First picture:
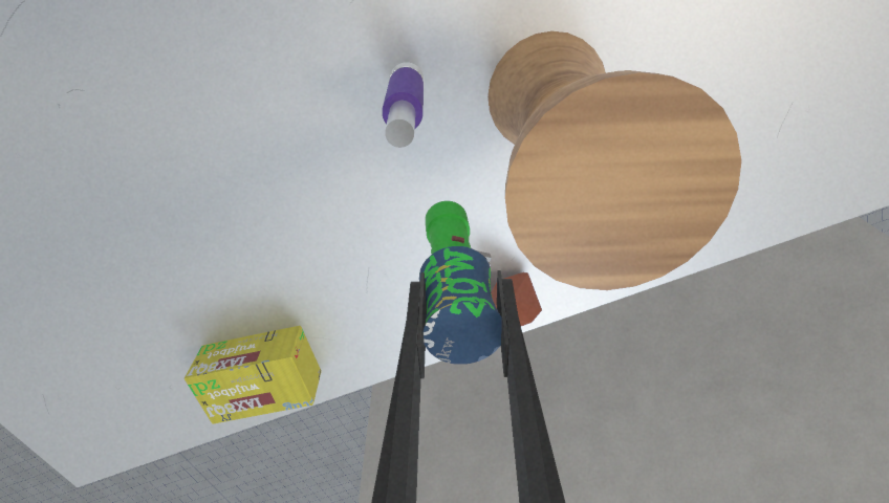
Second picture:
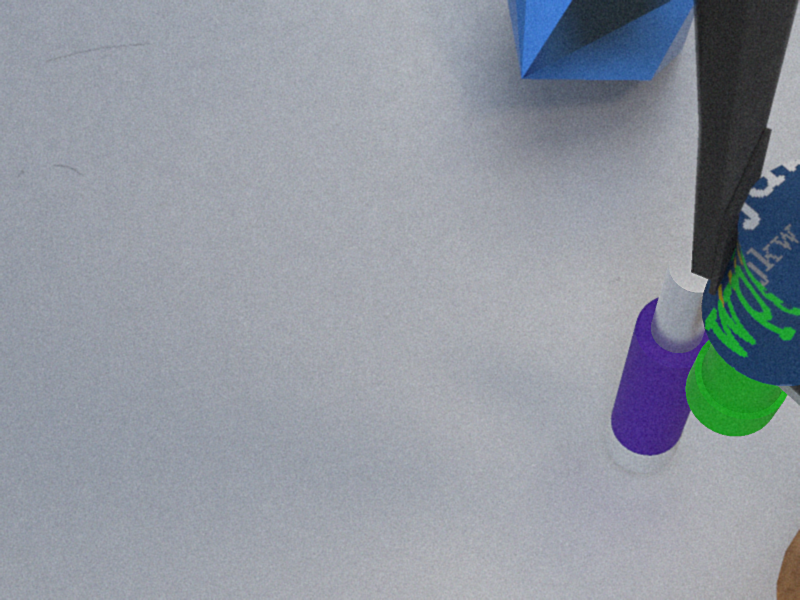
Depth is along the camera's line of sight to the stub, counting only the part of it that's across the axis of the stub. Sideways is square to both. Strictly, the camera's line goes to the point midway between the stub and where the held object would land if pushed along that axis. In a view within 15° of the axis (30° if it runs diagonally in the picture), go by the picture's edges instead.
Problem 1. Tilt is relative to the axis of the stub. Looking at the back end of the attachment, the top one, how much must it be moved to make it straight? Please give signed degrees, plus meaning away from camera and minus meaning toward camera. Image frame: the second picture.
+4°
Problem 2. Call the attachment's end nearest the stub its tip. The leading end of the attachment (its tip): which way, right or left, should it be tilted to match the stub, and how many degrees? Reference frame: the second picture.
Right, 2°
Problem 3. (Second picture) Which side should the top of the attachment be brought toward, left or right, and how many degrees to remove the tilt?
Left, 2°
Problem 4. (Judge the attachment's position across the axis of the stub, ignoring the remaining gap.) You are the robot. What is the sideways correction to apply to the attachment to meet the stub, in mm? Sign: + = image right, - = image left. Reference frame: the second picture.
-11 mm
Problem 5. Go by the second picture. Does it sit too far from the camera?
No.
